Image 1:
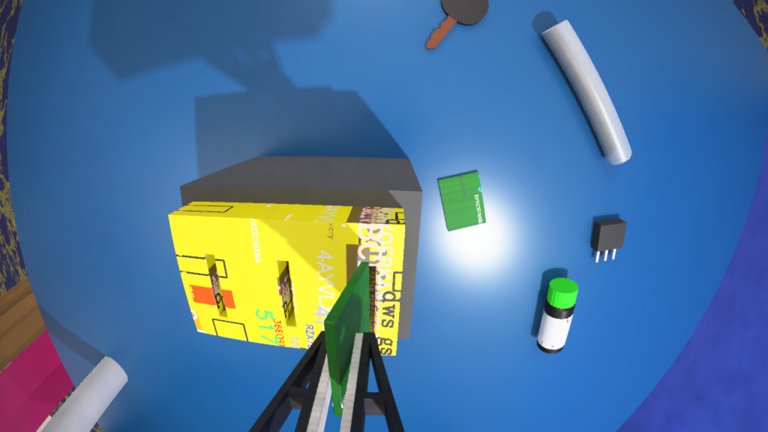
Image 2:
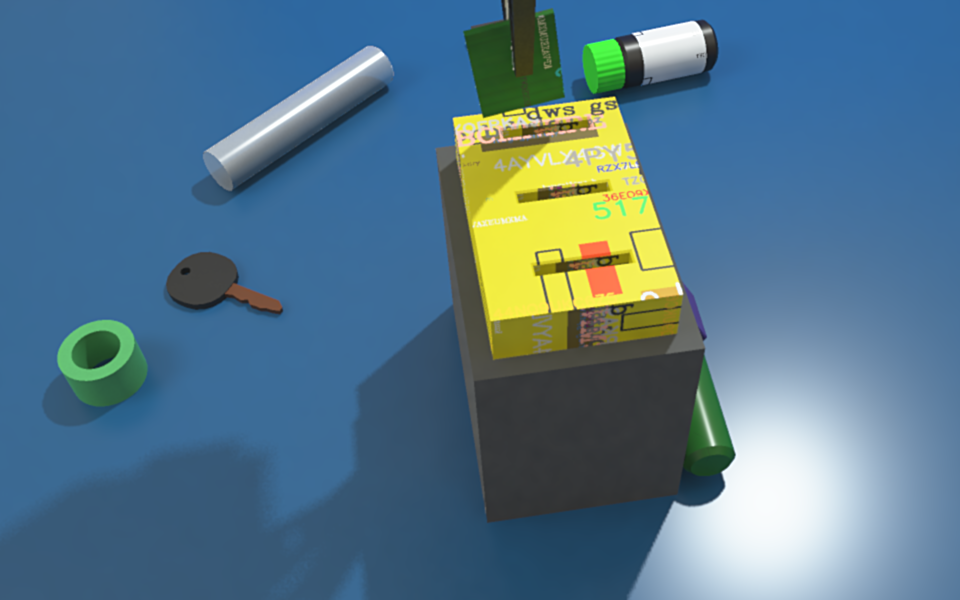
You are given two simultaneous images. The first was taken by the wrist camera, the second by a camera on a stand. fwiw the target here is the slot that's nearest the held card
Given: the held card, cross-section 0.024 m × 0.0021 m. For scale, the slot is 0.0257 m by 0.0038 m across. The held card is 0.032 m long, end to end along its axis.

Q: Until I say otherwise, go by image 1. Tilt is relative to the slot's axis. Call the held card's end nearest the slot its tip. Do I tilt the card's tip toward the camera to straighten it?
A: Yes.
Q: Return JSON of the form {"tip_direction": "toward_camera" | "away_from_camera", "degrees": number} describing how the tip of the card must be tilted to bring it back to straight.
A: {"tip_direction": "toward_camera", "degrees": 6}
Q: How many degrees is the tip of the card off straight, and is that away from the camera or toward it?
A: 6°, away from the camera
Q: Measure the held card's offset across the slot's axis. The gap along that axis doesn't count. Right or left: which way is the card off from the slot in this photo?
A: It's off to the left.
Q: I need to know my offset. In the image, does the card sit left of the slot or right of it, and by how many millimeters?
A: Left of it, 1 mm
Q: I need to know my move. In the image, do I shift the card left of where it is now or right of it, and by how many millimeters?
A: Right of it, 1 mm
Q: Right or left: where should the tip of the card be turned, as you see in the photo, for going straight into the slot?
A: left
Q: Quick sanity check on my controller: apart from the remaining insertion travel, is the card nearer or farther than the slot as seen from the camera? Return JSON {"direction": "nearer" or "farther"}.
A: {"direction": "nearer"}
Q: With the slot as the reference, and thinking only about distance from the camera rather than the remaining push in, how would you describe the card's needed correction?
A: Further from the camera
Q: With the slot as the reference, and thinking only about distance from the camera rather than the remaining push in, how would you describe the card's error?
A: Closer to the camera than the target
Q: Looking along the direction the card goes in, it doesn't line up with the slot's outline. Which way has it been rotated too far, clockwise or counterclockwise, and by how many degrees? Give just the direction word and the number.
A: counterclockwise 2
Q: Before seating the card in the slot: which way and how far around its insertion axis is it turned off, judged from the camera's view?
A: counterclockwise 2°
